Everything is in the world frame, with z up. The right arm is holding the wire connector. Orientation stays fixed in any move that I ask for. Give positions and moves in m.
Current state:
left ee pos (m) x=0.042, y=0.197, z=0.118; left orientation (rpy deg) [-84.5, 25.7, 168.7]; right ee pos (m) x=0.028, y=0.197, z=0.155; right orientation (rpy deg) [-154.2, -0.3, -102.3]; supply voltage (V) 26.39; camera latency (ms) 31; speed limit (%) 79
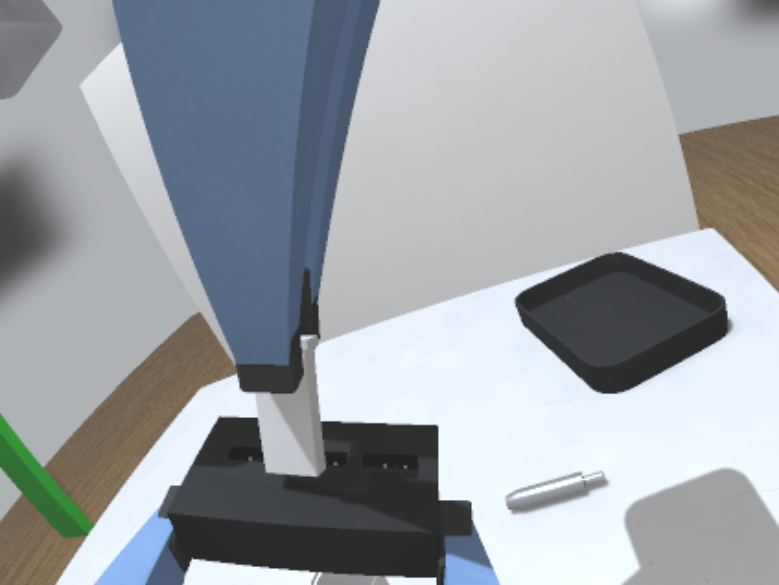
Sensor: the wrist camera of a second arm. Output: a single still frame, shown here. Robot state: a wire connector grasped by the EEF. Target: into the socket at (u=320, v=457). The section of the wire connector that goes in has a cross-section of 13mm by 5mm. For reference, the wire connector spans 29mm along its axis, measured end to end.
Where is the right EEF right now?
x=0.028, y=0.197, z=0.155

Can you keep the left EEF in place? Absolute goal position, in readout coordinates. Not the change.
x=0.042, y=0.197, z=0.118
